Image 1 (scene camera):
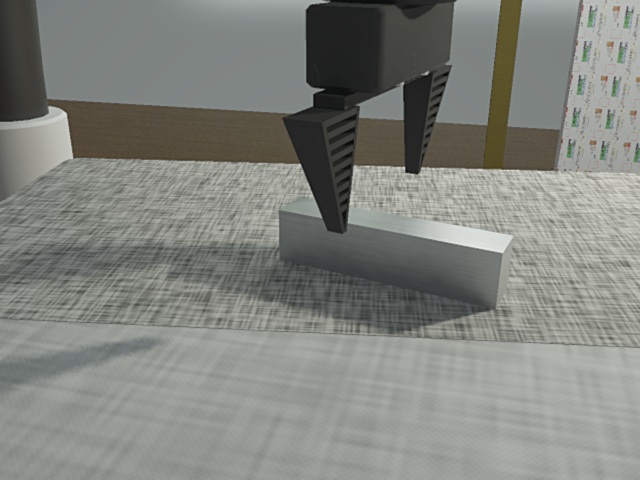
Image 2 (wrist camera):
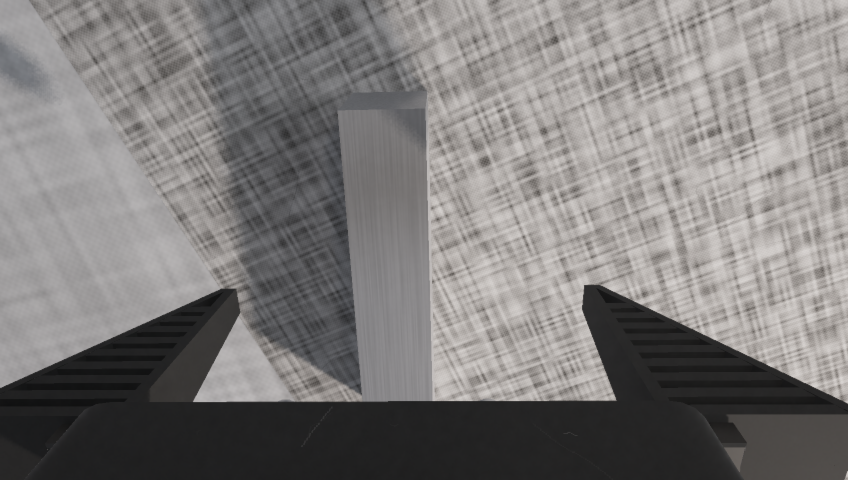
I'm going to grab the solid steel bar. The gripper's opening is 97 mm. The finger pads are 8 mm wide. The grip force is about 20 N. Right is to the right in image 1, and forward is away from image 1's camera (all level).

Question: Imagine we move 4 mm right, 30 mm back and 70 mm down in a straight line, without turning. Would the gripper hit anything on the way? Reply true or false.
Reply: true
